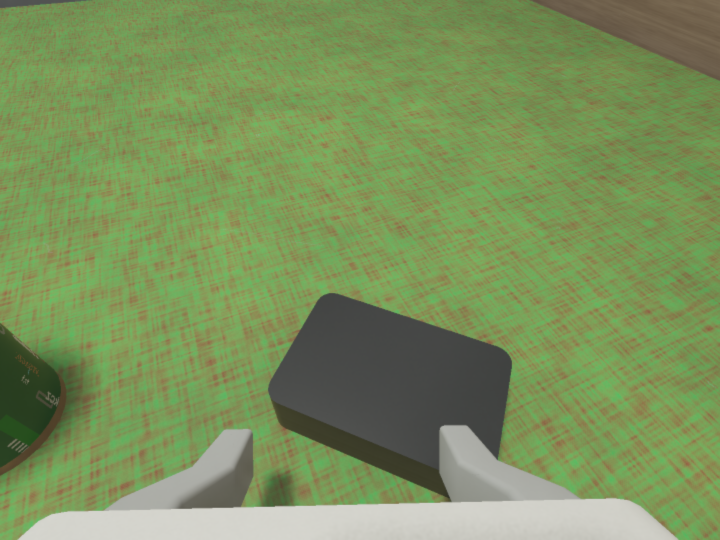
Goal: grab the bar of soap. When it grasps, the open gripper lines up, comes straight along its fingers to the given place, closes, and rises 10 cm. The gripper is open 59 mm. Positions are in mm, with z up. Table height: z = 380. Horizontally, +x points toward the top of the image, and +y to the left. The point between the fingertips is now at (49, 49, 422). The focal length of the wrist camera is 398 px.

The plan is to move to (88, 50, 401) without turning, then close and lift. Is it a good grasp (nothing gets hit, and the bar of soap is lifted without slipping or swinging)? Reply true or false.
false

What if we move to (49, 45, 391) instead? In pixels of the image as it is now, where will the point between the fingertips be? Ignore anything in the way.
(357, 479)

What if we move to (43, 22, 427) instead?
(437, 470)

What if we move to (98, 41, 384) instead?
(366, 370)

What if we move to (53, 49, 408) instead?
(347, 453)

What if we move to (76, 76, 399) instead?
(283, 400)

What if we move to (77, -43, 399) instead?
(575, 402)
